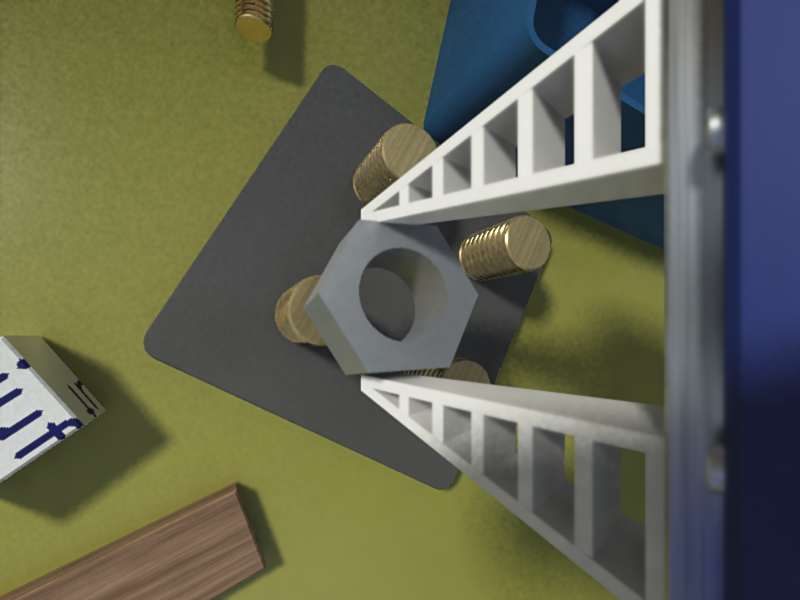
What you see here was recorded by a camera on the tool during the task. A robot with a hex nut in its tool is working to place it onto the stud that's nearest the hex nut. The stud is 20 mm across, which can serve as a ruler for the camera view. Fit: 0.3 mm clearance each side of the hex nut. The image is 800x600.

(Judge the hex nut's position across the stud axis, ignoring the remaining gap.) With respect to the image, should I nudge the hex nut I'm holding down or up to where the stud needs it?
up

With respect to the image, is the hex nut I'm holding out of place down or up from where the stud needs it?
down

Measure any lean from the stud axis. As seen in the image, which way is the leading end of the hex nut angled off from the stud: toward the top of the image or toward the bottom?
bottom

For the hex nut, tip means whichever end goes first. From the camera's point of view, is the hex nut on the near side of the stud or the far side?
The far side.

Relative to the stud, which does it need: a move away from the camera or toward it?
toward
